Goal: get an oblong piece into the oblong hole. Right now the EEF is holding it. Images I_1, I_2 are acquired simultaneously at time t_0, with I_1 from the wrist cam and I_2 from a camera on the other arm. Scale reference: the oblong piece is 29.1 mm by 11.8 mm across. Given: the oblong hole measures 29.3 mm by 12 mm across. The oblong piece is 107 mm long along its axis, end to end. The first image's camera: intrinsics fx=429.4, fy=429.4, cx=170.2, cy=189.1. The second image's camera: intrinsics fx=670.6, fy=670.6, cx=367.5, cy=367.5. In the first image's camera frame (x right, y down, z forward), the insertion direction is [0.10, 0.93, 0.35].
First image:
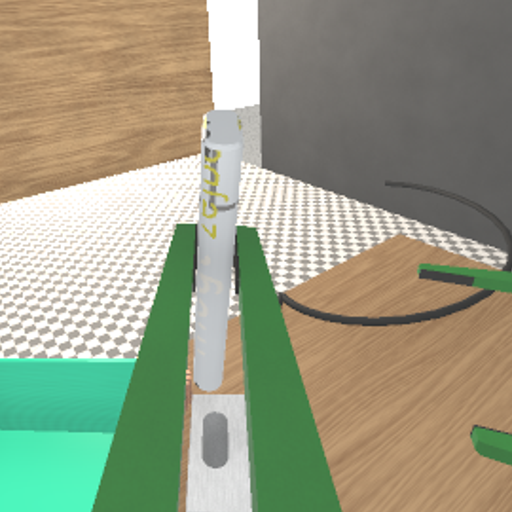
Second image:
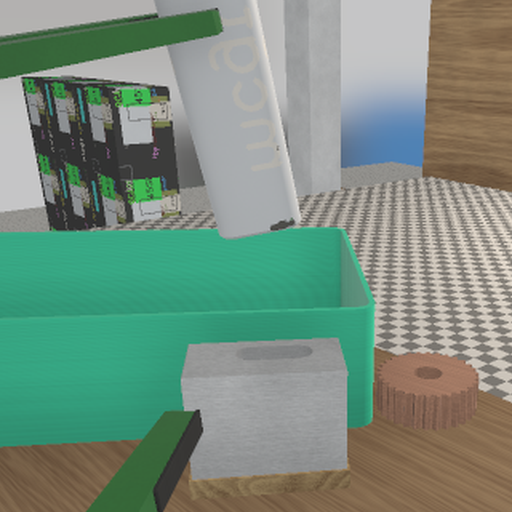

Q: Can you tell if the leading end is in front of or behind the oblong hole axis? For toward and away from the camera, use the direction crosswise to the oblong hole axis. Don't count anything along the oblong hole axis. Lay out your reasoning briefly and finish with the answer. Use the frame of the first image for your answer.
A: The first image: leading end at (207, 361), oblong hole at (215, 438)
The second image: leading end at (261, 229), oblong hole at (274, 352)
Let g be the gap along the axis, d the offset away from the first image's camera, and s the offset to the right in the first image
s ≈ -0.4 mm
In the first image it looks 28.0 mm out along the axis: 0.63 g + 0.77 d = 28.0
In the second image it looks 43.3 mm out along the axis: 0.91 g + 0.03 d - 0.41 s = 43.3
Solving: g = 47.5 mm, d = -2.5 mm
Answer: In front

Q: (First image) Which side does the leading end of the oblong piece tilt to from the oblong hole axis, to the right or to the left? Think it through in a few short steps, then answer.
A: Leading end at (207, 361)
50 mm back along its center line: (213, 271)
If it were straight, that would be at (199, 257)
The difference has a component of 12.7 px to the right
At about 2.7 px/mm, that's 12.7 / 2.7 = 4.7 mm
Its top leans asin(4.7 / 50) = 5° that way, so its leading end points to the left
Answer: Left

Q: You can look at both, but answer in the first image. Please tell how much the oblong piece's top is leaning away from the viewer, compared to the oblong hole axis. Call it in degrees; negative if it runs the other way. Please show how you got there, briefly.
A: If it were straight, the oblong piece would be seen about 47° from end-on
It's seen about 37° from end-on
Its top leans 47 - 37 = 10° toward the viewer, so its leading end points away from the viewer
Answer: -10

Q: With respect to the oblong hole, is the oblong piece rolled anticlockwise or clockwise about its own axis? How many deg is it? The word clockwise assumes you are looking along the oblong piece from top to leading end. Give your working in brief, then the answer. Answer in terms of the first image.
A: Across its leading end, its midline runs from (196, 360) to (219, 362)
Matched to the oblong hole, that would run from (196, 360) to (219, 362)
So it's rolled about 0°
Answer: 0°

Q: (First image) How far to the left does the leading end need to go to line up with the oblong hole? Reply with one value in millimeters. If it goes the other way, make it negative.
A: -0.4
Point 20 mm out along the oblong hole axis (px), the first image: (212, 405)
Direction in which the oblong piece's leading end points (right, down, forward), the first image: [0.01, 0.86, 0.52]
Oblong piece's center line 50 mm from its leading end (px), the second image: (224, 77)
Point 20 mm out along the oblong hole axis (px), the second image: (271, 302)
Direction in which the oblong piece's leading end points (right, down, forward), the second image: [0.14, 0.83, 0.54]
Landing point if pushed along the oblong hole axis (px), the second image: (267, 352)
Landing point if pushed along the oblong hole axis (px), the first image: (214, 443)

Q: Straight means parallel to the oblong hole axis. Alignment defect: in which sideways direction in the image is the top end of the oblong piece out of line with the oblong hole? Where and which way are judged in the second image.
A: Left

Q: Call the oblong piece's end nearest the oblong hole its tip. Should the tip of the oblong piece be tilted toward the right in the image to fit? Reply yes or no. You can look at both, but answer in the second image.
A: no
